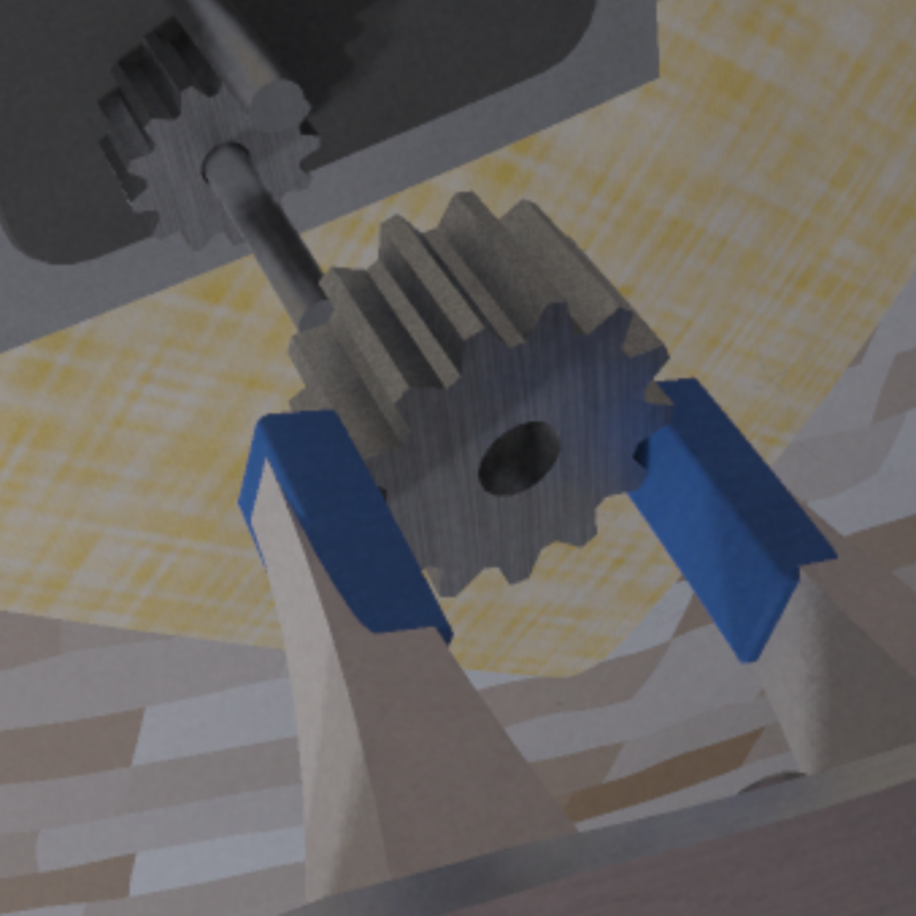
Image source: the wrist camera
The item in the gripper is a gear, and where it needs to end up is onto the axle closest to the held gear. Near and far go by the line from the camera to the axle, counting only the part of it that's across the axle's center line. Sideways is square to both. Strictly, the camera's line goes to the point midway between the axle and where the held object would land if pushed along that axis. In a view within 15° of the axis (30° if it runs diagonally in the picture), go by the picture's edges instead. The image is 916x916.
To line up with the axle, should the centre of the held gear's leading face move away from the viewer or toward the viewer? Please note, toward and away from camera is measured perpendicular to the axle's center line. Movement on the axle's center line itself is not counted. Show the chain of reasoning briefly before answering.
Leading end at (439, 339), axle at (276, 106)
Gap along the axis ≈ 34.6 mm
Pushed straight on, it lands at (280, 114)
Its miss has a component of 9.0 px away from the viewer
Scale that way ≈ 8.26 px/mm
Offset = 9.0 / 8.26 = 1.1 mm
=> toward

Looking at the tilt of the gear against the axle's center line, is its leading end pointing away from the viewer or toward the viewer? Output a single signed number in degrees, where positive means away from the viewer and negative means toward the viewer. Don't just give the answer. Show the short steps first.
If it were straight, the gear would be seen about 49° from end-on
It's seen about 44° from end-on
Its rear end leans 49 - 44 = 5° toward the viewer, so its leading end points away from the viewer
=> 5

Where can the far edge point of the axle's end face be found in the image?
(290, 125)

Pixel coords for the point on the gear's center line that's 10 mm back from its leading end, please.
(492, 417)
